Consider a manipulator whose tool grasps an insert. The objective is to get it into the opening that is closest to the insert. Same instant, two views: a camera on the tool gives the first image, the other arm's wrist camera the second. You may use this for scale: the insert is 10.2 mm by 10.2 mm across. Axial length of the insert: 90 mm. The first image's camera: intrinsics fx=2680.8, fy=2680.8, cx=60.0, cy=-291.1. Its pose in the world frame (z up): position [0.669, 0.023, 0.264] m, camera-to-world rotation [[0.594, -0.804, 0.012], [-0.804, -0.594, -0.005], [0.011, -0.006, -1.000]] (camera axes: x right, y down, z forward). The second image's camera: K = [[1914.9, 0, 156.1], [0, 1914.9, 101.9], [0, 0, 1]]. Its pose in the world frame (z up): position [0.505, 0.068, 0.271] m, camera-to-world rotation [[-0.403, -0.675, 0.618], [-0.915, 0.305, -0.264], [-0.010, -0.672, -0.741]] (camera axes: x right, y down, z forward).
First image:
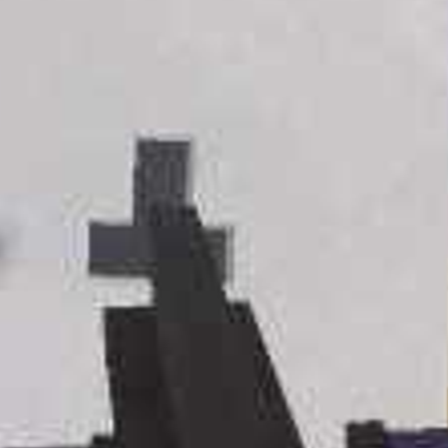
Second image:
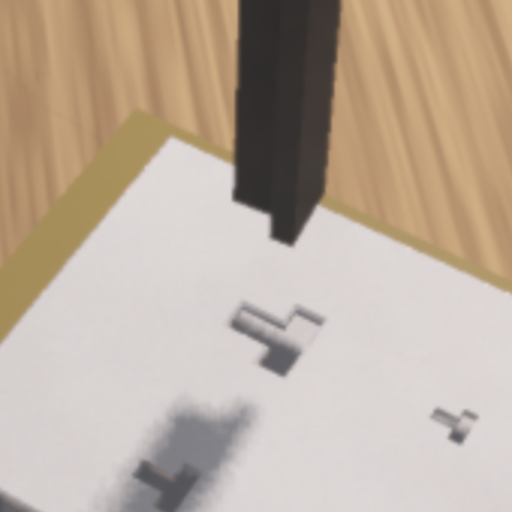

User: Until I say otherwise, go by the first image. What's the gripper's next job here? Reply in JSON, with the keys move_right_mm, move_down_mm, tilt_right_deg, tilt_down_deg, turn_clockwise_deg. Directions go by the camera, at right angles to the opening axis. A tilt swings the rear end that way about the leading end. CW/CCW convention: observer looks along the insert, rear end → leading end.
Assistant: {"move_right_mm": 0.3, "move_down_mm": 0.3, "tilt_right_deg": 0, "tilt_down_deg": 0, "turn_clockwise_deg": 5}
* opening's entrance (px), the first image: (159, 211)
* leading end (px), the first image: (174, 279)
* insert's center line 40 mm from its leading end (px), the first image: (213, 429)
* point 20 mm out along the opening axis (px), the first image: (173, 260)
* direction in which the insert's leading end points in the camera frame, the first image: [-0.01, 0.01, 1.00]
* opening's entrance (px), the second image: (269, 330)
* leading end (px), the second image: (273, 206)
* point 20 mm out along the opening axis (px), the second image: (274, 243)
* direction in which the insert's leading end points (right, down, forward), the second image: [0.01, 0.67, 0.74]
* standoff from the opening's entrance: 28.0 mm
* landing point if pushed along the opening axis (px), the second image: (266, 331)
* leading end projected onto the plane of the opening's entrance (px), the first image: (155, 207)
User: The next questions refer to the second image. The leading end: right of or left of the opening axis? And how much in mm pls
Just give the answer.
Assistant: left, 0.4 mm
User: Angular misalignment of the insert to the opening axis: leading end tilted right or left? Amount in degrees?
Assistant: 0 degrees
